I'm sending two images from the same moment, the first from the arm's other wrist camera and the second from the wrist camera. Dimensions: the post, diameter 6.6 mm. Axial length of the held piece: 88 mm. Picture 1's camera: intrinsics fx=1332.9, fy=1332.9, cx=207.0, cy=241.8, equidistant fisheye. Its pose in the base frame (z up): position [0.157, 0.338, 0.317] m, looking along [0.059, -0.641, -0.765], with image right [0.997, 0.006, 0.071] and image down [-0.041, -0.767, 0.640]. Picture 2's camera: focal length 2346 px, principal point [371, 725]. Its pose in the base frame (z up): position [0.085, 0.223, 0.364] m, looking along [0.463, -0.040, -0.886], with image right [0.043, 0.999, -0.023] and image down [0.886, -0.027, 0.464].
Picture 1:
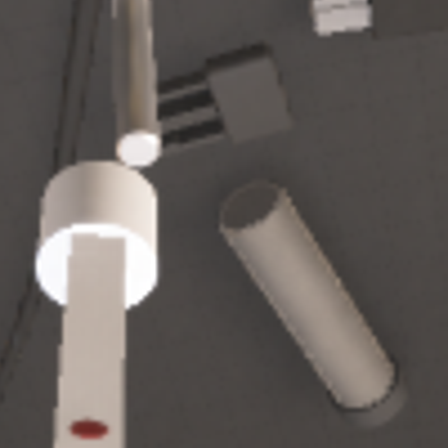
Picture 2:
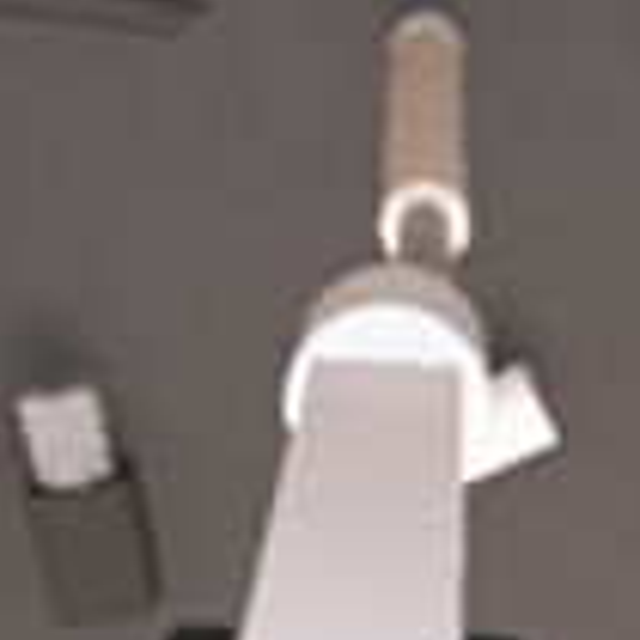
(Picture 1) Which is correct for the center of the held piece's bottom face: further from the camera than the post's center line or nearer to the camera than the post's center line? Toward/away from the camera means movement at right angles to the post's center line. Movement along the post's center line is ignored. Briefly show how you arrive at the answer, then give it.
Picture 1: leading end at [99, 204], post at [138, 151]
Picture 2: leading end at [392, 356], post at [423, 384]
Let g be the gap along the axis, d the offset away from picture 1's camera, and s the offset to the right in picture 1
s ≈ -6.0 mm
In picture 1 it looks 7.5 mm out along the axis: 0.59 g + 0.81 d + 0.02 s = 7.5
In picture 2 it looks -2.7 mm across the axis (right is positive): -1.0 d + 0.03 s = -2.7
Solving: g = 9.5 mm, d = 2.5 mm
Final answer: Further
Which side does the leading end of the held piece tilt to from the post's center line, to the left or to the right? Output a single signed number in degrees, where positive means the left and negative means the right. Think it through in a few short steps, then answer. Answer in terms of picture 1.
Leading end at [99, 204]
30 mm back along its center line: [92, 351]
If it were straight, that would be at [102, 347]
The difference has a component of 10.1 px to the left
At about 7.68 px/mm, that's 10.1 / 7.68 = 1.3 mm
Its rear end leans asin(1.3 / 30) = 2° that way, so its leading end points to the right
Final answer: -2
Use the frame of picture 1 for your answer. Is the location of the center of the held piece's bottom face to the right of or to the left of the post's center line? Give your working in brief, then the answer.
Leading end at [99, 204], post at [138, 151]
Gap along the axis ≈ 9.4 mm
Pushed straight on, it lands at [99, 166]
Its miss has a component of 39.3 px to the left
Scale that way ≈ 6.58 px/mm
Offset = 39.3 / 6.58 = 6.0 mm
Final answer: Left
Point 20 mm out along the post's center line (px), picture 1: [142, 235]
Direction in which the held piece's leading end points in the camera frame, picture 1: [-0.03, -0.66, 0.75]
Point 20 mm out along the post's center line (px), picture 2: [422, 461]
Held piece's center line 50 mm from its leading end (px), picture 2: [366, 557]
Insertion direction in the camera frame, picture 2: [0.02, -0.46, 0.89]
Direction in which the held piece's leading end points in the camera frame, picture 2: [0.04, -0.42, 0.90]
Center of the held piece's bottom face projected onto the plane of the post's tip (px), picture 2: [394, 323]
